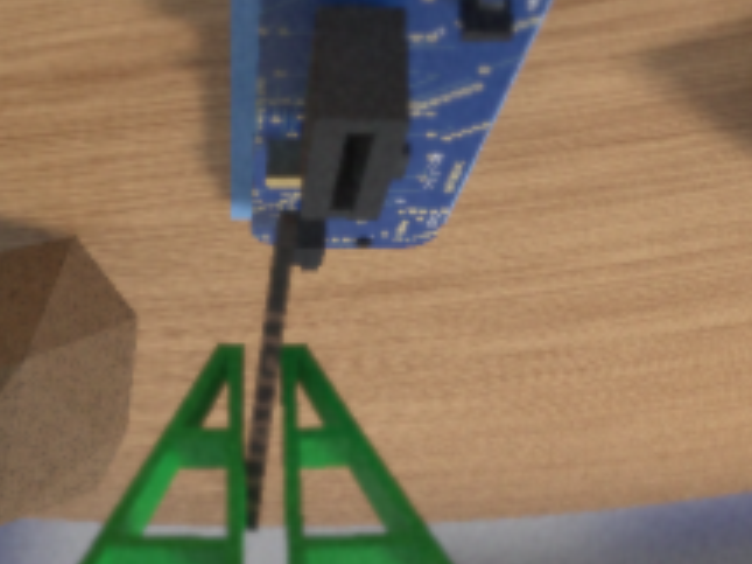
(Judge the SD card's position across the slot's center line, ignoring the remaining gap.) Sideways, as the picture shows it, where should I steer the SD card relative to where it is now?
Further right

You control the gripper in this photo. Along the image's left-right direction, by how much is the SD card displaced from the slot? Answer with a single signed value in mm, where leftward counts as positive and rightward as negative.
+6.9 mm

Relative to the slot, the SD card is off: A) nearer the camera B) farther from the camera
A

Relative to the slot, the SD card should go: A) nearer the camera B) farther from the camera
B

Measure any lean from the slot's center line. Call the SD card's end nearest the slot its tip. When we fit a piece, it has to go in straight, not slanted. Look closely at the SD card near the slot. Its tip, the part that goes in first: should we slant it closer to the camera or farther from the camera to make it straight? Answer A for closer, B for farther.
B

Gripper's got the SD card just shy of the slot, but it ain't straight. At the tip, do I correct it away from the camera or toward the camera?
Away

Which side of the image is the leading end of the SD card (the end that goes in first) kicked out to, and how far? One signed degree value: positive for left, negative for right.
-7°

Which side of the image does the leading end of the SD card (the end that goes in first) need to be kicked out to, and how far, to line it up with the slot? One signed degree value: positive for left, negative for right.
7°

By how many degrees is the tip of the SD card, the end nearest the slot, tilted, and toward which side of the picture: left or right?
7° to the right
